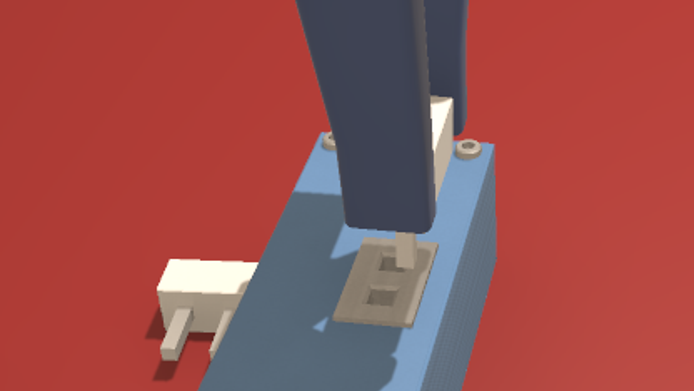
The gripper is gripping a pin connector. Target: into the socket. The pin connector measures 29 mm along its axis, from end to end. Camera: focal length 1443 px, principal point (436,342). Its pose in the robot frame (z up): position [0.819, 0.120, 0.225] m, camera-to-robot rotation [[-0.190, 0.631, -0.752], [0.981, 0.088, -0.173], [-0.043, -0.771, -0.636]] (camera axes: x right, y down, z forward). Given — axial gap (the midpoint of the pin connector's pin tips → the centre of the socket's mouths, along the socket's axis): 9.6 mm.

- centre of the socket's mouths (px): (387,278)
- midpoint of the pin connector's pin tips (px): (412,245)
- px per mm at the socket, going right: 4.6
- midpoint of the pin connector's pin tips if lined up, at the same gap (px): (384,242)
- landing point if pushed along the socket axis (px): (415,281)

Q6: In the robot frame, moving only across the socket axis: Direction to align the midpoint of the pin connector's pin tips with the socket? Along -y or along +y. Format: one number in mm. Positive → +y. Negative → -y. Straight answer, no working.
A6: -6.3

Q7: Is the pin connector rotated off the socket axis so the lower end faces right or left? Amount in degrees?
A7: left, 2°

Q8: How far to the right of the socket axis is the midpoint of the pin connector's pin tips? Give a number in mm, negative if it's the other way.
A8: 6.0

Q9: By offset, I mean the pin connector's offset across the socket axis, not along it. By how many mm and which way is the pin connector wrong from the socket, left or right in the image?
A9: 6.0 mm right

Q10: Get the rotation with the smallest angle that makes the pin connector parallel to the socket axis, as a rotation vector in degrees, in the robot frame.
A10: [2, -2, 0]

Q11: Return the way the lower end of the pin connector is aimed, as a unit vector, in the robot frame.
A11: [-0.03, -0.04, -1.00]

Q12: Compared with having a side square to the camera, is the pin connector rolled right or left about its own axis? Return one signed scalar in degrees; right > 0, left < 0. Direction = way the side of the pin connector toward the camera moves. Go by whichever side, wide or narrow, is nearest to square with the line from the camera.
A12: -13
